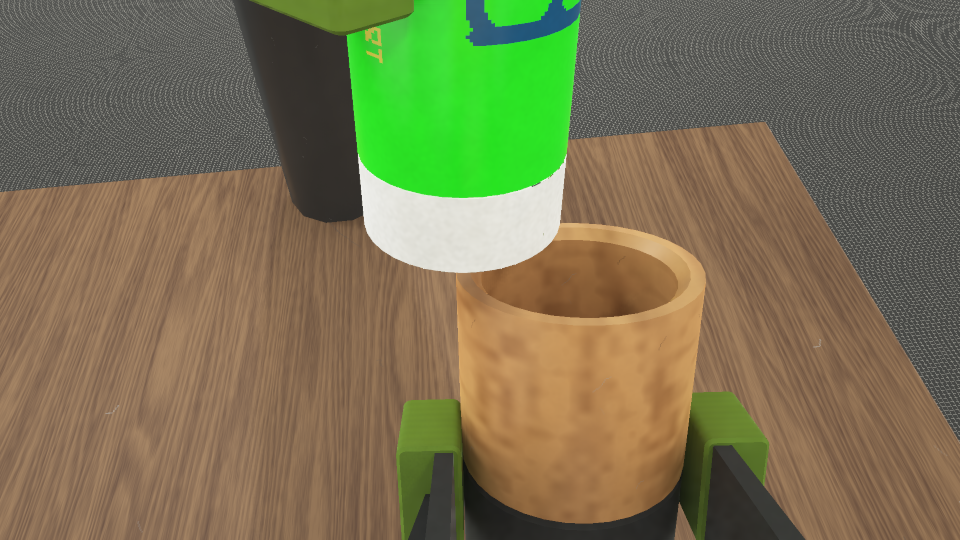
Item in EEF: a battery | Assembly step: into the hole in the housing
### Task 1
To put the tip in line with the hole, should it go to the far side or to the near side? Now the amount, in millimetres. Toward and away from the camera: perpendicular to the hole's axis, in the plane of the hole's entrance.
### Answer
Far side, 3.9 mm
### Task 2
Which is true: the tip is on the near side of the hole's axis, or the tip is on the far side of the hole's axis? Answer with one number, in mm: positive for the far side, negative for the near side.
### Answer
-3.9
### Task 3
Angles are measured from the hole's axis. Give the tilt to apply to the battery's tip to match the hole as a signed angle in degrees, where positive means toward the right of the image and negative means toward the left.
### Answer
+3°
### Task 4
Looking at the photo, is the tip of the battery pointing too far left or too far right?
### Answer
It's pointing too far left.
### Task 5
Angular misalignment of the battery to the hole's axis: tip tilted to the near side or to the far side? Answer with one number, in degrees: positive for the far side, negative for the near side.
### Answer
12
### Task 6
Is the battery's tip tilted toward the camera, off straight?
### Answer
No.
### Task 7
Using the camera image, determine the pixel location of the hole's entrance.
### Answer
(578, 266)
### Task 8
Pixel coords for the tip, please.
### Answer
(462, 217)
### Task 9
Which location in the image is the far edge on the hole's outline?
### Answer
(572, 231)
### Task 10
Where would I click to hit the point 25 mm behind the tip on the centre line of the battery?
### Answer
(462, 29)
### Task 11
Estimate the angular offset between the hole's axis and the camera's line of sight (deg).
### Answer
66 degrees
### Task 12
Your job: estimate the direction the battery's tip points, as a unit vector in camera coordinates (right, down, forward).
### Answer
[-0.01, 0.80, 0.60]
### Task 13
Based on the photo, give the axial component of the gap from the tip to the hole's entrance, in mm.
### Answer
9.0 mm
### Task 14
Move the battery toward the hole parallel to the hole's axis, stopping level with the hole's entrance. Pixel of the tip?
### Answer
(464, 277)
